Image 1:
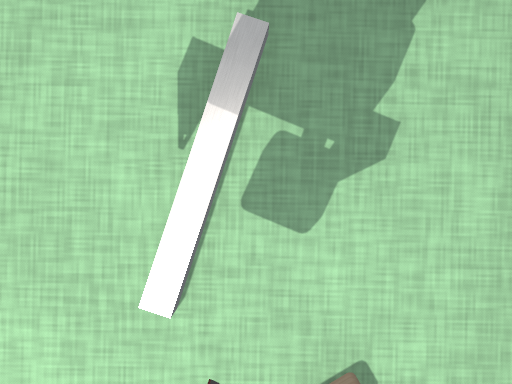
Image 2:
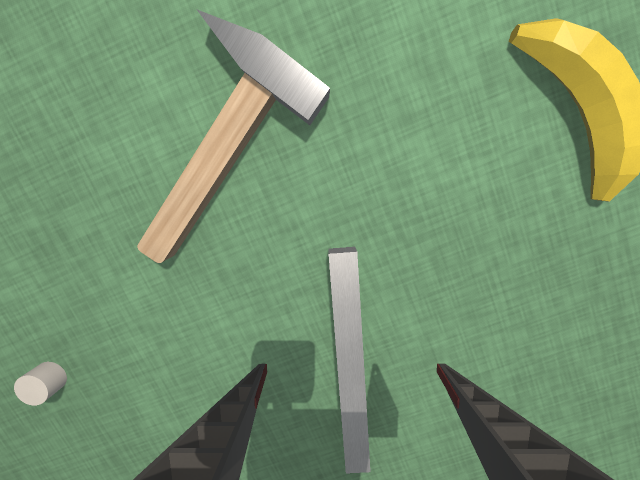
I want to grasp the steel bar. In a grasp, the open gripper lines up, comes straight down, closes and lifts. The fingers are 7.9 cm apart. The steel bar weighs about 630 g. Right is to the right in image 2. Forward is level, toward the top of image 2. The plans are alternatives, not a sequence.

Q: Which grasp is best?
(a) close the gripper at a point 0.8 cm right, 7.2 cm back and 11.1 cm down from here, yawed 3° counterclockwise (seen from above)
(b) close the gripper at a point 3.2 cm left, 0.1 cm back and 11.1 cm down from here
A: (a)
